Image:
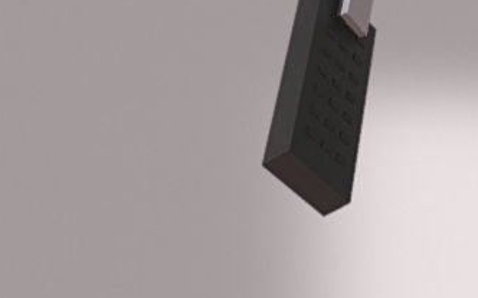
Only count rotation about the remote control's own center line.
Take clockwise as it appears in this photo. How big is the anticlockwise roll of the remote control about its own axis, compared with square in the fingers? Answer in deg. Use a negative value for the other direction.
+6

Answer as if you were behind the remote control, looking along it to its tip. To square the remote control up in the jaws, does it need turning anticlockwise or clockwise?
Anticlockwise
